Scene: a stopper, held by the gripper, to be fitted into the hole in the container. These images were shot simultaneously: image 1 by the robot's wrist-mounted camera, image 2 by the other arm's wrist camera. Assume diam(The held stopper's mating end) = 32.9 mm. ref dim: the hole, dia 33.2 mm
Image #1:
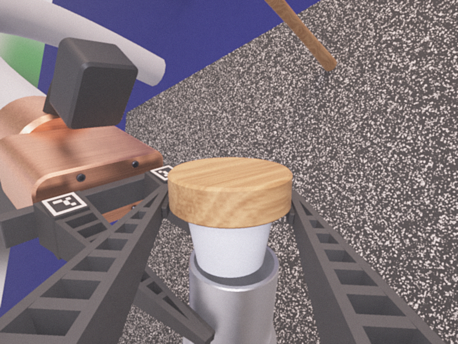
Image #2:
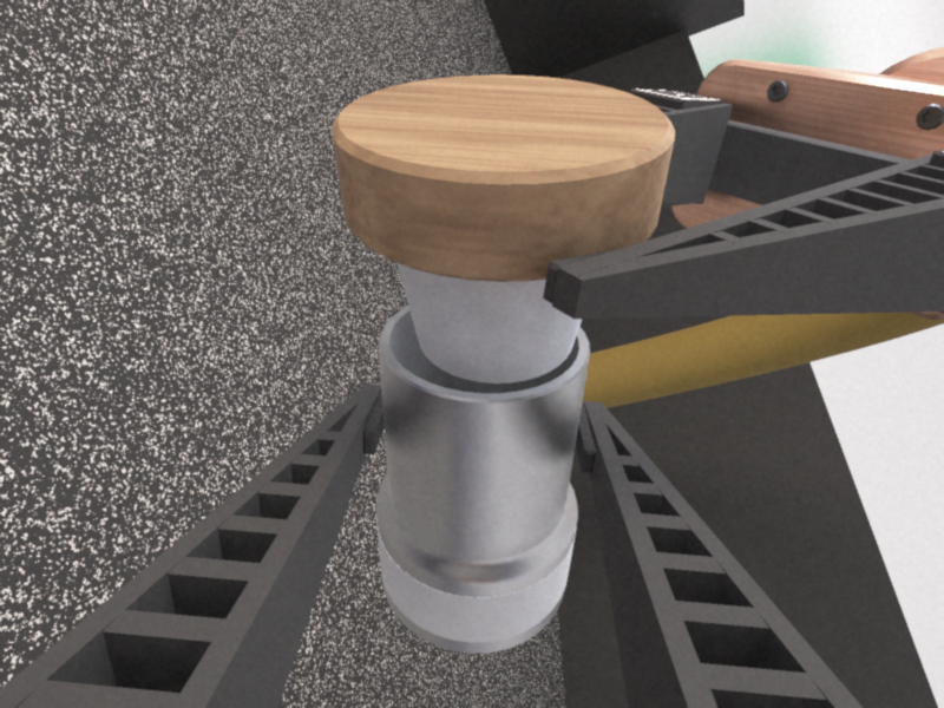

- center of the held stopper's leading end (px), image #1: (230, 257)
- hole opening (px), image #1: (234, 258)
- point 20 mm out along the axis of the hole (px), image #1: (236, 214)
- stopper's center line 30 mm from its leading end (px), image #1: (230, 187)
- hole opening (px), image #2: (484, 337)
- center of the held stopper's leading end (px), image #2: (495, 333)
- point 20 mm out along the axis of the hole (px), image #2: (489, 228)
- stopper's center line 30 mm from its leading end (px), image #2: (500, 162)
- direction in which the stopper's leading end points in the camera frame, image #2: [0.00, 0.79, 0.61]
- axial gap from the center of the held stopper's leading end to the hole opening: 1.2 mm
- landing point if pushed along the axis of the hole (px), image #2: (495, 339)
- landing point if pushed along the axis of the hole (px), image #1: (230, 259)
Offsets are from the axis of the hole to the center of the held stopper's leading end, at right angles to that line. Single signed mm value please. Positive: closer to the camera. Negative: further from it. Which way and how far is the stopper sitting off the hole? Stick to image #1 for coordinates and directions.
1.2
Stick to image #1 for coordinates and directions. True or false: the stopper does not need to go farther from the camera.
False
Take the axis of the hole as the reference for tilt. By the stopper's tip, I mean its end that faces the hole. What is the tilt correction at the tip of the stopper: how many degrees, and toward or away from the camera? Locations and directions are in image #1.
4° away from the camera
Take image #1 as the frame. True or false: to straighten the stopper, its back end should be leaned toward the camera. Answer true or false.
true
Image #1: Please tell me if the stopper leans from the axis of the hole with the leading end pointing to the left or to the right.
right
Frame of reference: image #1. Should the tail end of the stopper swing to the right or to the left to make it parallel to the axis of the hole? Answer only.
right
